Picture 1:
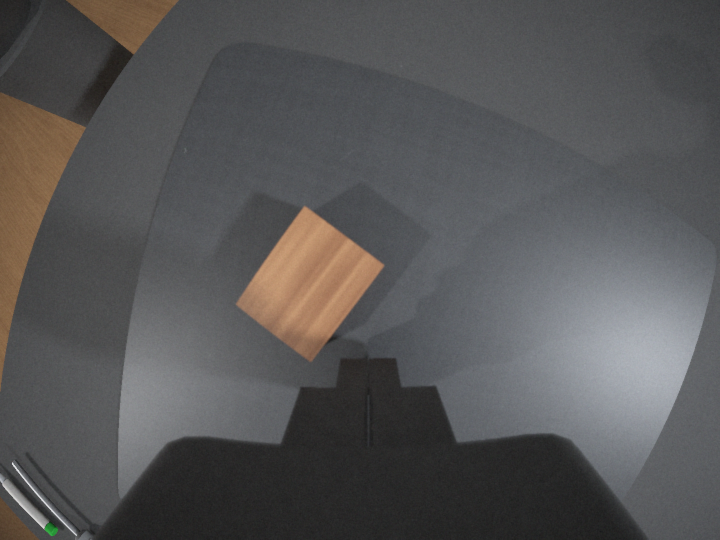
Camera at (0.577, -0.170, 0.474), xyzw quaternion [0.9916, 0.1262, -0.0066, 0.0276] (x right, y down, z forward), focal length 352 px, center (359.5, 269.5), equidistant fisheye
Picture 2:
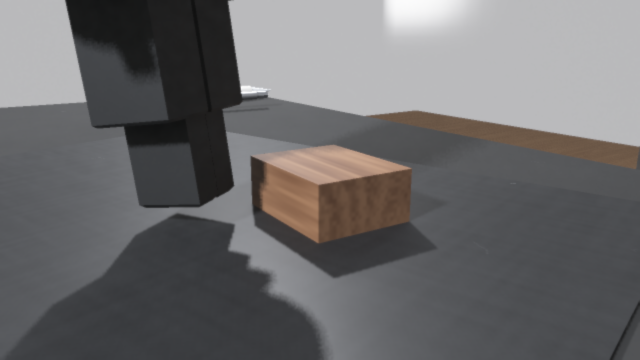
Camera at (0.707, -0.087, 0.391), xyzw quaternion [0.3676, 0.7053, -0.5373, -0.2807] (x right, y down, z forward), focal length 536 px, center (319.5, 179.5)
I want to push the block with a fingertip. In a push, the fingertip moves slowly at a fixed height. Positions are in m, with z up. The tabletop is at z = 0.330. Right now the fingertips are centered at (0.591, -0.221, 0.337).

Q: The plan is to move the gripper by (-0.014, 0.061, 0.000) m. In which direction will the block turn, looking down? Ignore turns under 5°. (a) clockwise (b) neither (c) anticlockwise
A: c

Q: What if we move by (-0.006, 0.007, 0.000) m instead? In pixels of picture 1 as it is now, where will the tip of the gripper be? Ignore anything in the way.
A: (358, 363)

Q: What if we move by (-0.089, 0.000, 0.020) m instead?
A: (150, 332)
